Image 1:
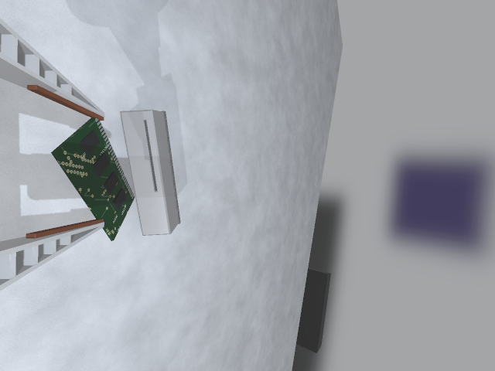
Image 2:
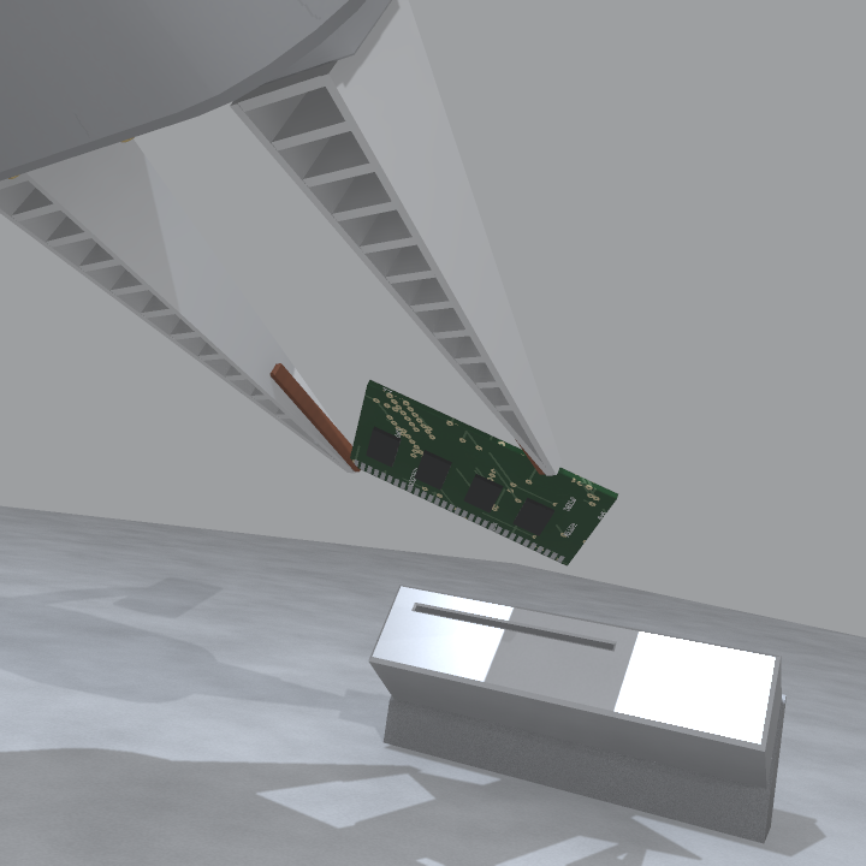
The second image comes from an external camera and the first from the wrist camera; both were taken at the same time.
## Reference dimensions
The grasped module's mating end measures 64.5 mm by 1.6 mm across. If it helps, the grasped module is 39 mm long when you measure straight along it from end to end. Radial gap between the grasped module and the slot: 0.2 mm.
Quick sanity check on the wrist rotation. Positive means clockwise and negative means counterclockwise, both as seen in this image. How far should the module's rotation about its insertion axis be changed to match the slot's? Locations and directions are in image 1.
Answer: -3°
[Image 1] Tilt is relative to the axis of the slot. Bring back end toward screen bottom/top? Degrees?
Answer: Toward screen top, 27°
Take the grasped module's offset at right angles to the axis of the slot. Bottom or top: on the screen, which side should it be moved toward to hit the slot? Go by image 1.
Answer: bottom
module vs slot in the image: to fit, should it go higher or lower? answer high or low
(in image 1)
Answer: low
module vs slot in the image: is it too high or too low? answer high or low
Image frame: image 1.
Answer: high
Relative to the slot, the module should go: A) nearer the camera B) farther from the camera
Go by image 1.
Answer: B
